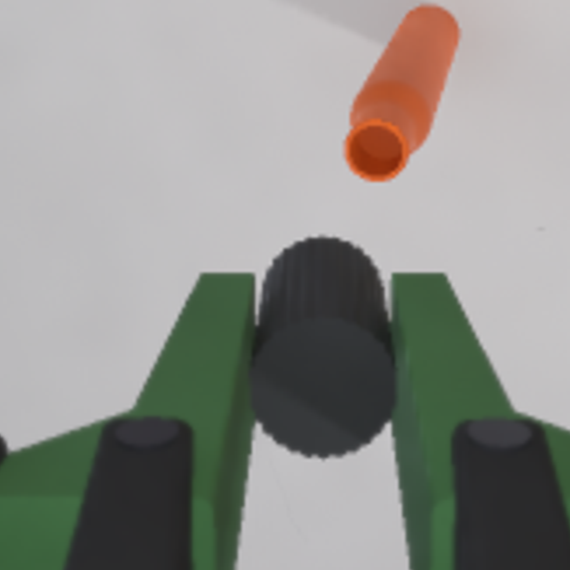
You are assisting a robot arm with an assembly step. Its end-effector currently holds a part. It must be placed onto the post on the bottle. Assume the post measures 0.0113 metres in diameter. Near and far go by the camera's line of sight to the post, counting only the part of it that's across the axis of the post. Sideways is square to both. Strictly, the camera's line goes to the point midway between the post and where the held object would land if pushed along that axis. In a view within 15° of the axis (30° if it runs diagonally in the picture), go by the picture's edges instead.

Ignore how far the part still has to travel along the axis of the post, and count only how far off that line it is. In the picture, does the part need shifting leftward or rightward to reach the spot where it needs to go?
It needs shifting leftward.

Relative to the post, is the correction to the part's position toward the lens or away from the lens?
Toward the lens

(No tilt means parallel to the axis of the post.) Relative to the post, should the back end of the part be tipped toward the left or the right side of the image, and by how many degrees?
Toward the left side, 7.7 degrees

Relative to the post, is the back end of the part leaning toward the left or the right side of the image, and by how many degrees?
Toward the right side, 7.7 degrees

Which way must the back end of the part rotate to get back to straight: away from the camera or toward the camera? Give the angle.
Away from the camera, 8.3°
